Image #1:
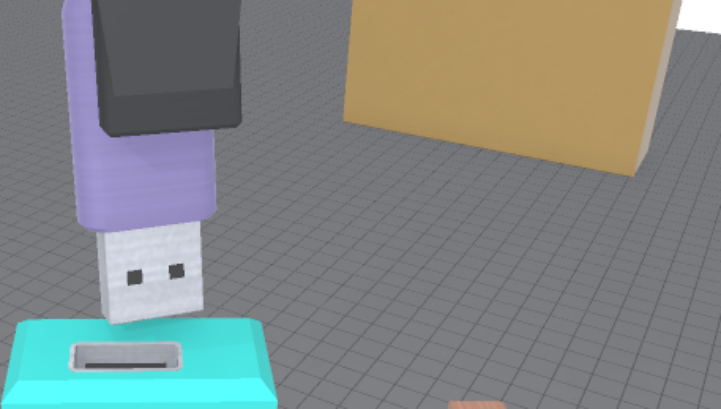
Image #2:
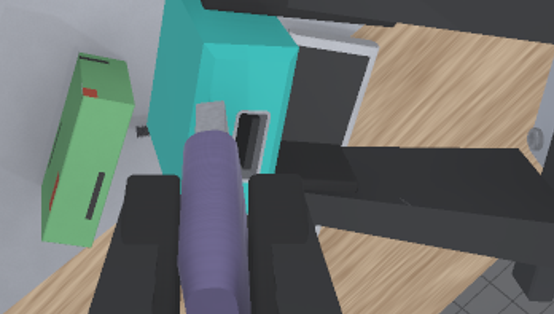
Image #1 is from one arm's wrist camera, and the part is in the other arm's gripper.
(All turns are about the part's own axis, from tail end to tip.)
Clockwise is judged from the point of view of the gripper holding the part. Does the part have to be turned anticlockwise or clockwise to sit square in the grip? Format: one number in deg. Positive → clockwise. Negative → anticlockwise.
7

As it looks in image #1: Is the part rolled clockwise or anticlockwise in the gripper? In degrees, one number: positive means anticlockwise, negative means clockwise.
7

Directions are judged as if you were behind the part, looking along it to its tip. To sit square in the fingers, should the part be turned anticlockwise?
No

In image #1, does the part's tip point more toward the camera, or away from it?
Away
